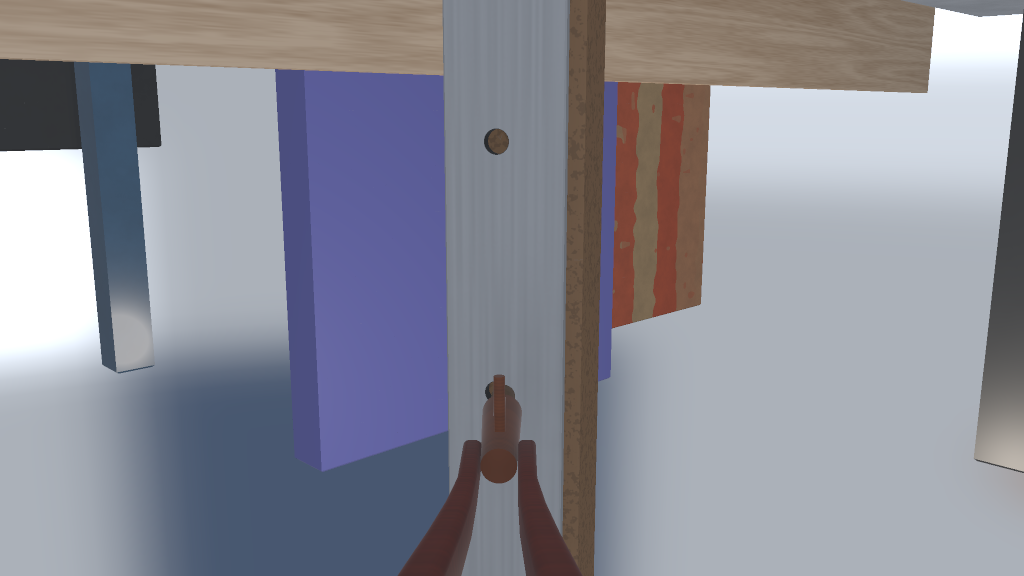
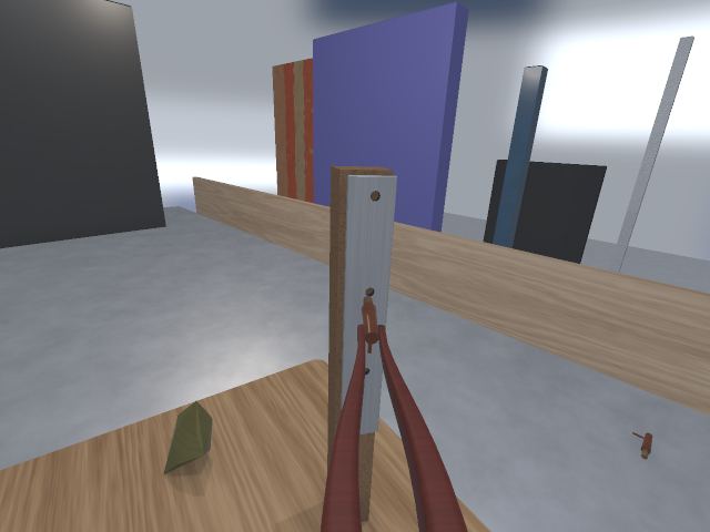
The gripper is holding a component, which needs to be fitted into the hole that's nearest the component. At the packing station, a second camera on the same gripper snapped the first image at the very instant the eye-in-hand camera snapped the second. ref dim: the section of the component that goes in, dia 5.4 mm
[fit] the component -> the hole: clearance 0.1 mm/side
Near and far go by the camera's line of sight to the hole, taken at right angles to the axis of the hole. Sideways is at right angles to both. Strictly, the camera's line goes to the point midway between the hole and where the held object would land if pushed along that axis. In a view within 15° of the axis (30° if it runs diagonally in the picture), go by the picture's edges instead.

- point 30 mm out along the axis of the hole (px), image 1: (456, 437)
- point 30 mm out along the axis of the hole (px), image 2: (386, 314)
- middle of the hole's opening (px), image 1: (496, 392)

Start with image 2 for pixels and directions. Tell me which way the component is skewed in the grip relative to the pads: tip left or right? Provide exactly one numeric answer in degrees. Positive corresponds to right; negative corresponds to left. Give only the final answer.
0
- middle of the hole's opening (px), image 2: (370, 292)
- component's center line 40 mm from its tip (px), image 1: (499, 462)
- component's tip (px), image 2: (367, 299)
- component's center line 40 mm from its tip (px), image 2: (371, 336)
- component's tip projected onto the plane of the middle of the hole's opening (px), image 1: (510, 386)

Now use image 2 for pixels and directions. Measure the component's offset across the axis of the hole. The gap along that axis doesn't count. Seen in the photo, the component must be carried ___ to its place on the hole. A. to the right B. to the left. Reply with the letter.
A
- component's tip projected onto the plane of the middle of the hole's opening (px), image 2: (364, 295)
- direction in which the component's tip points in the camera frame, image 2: [-0.01, -0.35, 0.94]
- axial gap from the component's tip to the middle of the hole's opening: 6.8 mm

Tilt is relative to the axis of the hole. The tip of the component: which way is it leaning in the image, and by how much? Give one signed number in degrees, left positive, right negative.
-12°

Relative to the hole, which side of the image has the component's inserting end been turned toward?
Right
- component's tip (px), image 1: (503, 395)
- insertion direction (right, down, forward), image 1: [0.26, -0.19, 0.95]

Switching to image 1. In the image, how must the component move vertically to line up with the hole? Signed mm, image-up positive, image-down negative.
-1.8 mm

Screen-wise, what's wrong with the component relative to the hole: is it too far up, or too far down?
It's too far up on the screen.

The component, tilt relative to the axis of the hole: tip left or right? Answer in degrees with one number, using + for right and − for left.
-14
